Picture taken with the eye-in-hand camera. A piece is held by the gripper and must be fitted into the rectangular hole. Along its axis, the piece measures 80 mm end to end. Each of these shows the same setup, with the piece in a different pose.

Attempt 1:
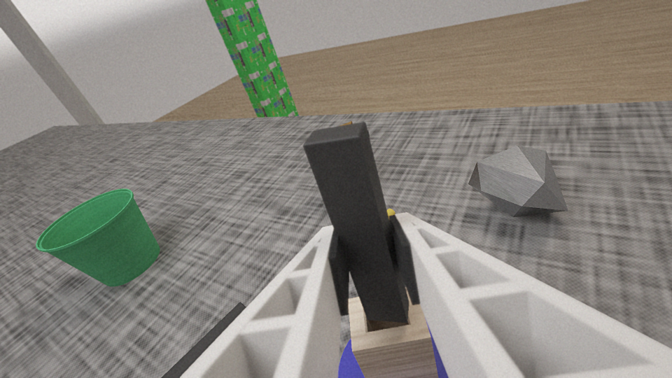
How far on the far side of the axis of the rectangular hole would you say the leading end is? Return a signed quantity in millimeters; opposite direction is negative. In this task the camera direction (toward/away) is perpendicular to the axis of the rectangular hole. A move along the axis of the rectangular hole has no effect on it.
+0.3

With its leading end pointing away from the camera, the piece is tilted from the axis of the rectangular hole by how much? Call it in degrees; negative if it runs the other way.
-3

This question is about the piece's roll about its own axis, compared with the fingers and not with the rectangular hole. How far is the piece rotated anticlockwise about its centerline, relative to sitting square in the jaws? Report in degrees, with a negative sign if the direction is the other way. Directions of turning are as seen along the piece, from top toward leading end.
-17

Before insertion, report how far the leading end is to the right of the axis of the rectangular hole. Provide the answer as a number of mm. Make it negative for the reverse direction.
+1.7

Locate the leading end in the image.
(388,311)

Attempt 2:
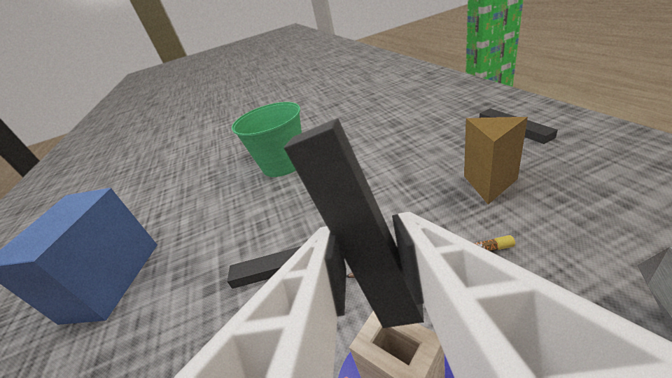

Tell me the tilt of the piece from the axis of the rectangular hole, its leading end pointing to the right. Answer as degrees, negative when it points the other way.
+12

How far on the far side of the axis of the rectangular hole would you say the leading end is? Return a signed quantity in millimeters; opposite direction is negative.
+4.1

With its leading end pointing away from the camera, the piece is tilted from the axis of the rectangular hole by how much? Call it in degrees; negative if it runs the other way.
-12

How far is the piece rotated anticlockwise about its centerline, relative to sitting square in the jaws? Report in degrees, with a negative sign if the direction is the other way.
-11

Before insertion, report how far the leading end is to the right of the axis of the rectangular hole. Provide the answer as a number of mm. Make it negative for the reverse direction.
+4.9

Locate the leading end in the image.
(403,316)

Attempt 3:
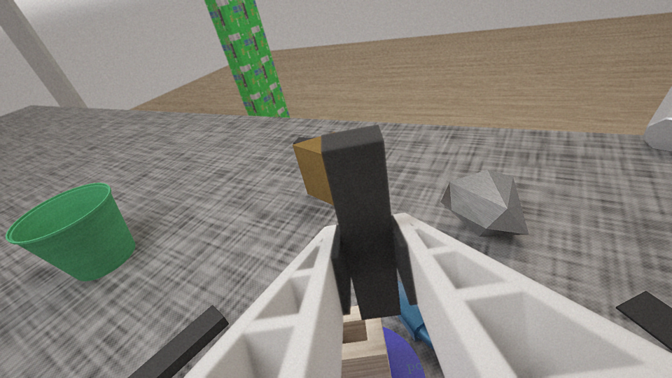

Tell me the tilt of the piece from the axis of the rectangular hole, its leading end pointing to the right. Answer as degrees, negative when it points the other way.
-1

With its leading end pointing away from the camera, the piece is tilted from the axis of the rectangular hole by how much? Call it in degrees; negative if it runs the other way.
+1

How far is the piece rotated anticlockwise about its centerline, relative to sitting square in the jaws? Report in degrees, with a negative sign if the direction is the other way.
0

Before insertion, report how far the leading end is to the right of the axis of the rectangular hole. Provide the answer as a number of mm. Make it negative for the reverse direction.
+15.7

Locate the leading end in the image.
(379,307)

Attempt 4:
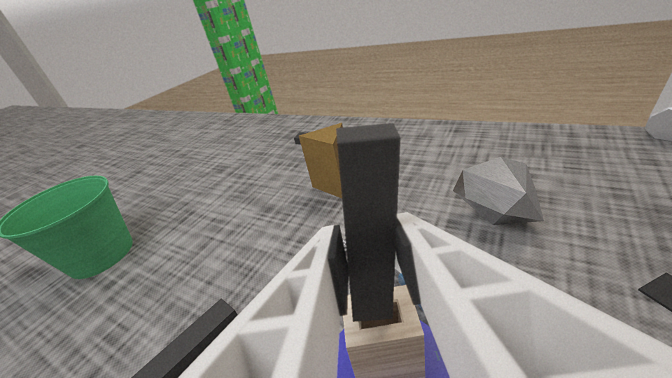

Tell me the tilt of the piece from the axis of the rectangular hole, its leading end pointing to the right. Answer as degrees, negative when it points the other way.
-6

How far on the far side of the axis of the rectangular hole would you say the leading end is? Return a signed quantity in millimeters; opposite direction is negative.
+0.8

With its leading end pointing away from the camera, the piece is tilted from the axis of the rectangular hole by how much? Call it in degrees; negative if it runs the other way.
0

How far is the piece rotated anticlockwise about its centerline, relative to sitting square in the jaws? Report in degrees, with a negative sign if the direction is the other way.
0

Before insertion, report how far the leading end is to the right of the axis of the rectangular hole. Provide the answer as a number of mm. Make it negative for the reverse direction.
-3.0

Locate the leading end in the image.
(371,310)
